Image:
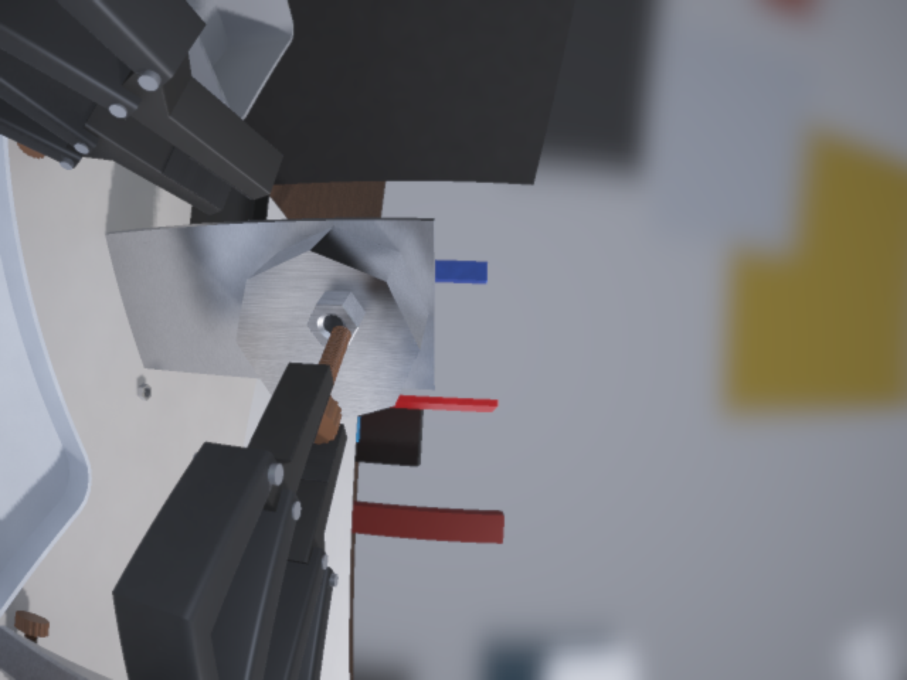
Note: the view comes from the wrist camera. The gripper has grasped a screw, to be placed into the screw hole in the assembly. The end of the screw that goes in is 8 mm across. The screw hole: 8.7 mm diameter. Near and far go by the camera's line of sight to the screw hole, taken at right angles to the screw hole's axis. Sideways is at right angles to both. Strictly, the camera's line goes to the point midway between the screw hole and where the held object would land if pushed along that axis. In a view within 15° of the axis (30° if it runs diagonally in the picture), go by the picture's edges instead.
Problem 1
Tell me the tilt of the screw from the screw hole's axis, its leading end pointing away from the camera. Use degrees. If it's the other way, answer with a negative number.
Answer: -8
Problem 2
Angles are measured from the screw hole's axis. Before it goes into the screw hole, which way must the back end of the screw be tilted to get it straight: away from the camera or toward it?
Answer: The back end must be tilted 8° toward the camera.
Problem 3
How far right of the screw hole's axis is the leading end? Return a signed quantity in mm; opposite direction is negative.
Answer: 4.7
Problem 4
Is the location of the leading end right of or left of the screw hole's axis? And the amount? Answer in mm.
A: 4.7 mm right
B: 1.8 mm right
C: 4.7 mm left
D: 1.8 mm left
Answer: A
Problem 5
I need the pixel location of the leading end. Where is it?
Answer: (341, 333)
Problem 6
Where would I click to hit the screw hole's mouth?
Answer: (331, 326)
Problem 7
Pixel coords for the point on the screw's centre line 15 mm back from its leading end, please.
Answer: (331, 359)
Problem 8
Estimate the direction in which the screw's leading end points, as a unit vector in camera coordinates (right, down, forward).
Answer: [0.06, -0.63, 0.77]
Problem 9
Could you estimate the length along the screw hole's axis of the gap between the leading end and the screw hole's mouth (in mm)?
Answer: 5.0 mm
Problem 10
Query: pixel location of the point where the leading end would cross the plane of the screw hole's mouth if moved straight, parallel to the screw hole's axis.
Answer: (345, 327)
